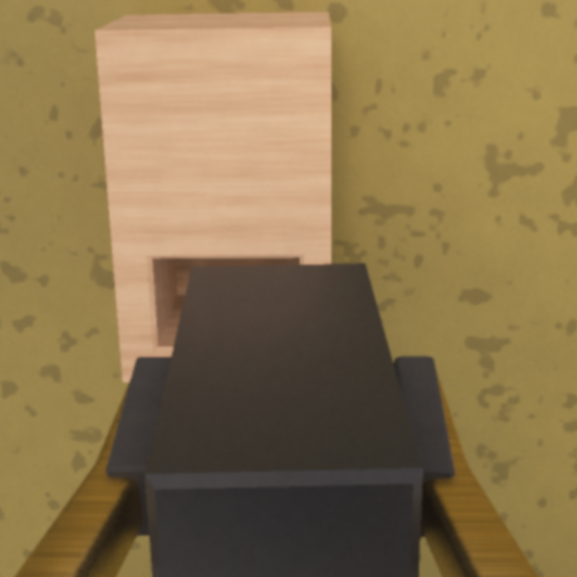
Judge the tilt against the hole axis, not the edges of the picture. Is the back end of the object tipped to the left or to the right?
right

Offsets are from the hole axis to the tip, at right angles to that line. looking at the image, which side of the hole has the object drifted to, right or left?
right

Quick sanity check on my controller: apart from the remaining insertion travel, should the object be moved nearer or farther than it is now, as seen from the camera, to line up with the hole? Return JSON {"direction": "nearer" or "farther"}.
{"direction": "farther"}
